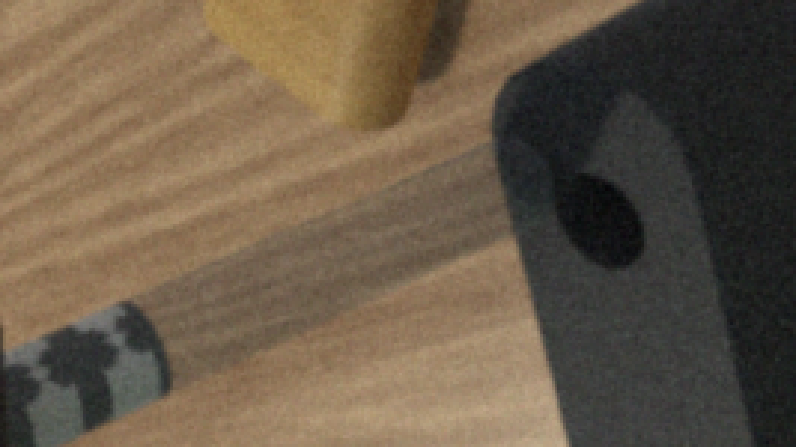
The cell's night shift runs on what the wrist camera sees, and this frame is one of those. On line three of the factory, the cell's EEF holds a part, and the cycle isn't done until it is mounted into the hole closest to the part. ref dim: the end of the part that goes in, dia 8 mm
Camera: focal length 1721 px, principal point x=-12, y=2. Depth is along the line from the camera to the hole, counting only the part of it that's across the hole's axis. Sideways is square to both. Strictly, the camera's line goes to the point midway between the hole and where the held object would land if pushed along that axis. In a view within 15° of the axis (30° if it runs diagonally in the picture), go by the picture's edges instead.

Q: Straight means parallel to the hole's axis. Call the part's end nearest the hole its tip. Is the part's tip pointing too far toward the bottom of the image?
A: Yes
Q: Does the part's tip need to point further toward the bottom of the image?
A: No
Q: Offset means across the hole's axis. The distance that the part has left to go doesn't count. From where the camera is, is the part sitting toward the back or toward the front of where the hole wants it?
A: back
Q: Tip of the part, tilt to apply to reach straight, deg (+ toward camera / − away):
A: -5°
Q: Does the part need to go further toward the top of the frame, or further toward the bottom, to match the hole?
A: Further toward the bottom
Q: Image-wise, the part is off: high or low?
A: High
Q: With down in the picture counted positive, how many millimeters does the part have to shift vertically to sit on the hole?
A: 6.4 mm
